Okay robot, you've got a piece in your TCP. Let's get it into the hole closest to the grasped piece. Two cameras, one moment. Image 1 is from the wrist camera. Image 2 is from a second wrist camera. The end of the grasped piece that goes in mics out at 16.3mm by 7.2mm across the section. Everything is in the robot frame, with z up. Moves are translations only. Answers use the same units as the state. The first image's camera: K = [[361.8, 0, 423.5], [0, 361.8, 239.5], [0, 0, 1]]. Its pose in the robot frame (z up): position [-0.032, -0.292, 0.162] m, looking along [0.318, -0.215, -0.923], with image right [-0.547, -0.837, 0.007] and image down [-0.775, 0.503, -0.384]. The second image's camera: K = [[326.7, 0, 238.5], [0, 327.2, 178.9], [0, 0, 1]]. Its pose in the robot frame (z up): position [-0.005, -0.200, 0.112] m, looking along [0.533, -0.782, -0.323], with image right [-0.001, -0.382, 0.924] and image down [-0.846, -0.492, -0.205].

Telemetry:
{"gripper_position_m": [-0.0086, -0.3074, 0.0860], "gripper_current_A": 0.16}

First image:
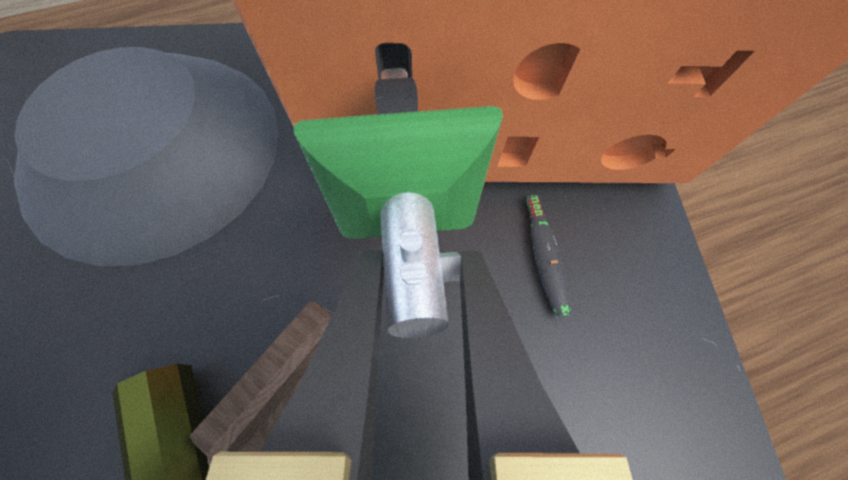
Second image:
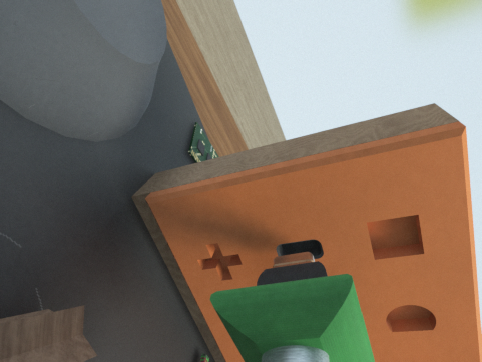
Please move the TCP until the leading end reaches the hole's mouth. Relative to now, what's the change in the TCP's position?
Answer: [0.0044, -0.0027, 0.0021]
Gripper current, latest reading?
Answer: 0.16 A
